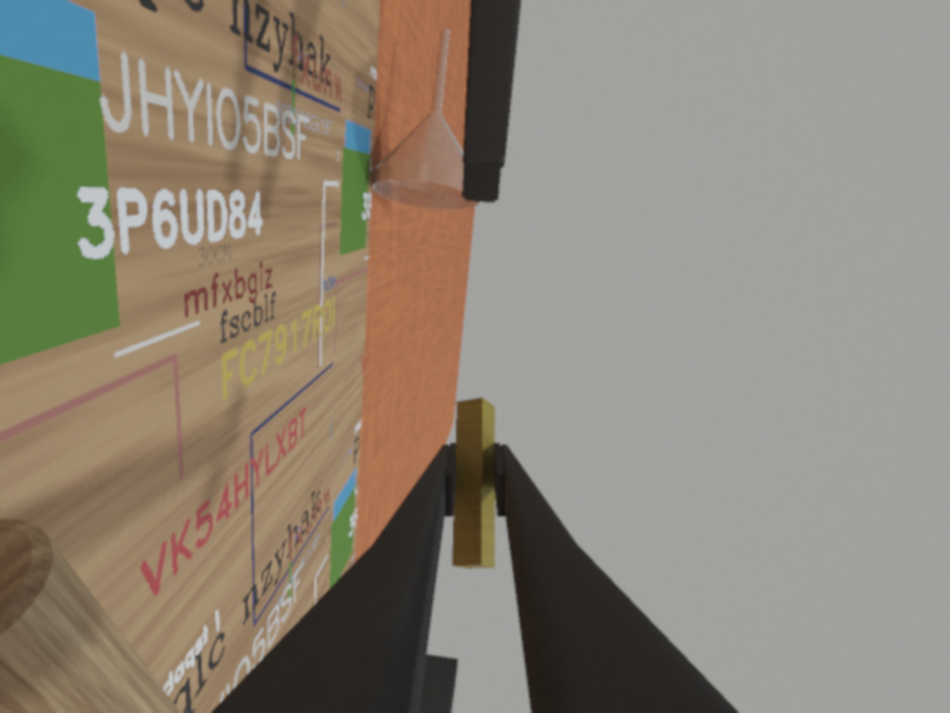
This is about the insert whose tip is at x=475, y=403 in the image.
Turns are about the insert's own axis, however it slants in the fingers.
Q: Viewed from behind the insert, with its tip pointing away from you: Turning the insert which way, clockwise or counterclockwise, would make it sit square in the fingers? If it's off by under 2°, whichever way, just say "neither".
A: Clockwise
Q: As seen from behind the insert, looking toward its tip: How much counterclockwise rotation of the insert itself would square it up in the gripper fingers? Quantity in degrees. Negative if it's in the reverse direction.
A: -26.3
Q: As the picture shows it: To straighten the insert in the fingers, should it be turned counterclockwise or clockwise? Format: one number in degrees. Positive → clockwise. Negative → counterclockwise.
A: 26.3
